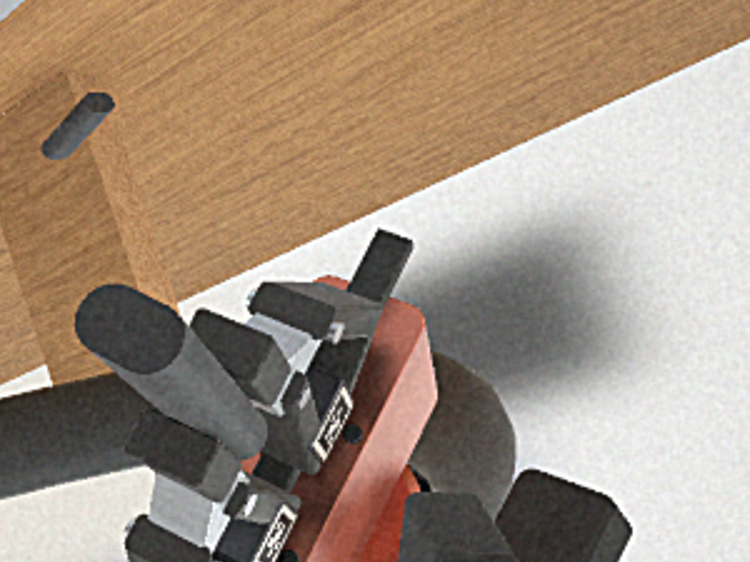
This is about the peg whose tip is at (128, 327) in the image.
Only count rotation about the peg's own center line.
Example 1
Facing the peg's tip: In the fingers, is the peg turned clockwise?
yes

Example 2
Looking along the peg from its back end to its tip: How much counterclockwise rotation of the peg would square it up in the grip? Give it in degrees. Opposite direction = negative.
-3.0

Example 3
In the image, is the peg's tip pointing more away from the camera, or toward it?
toward
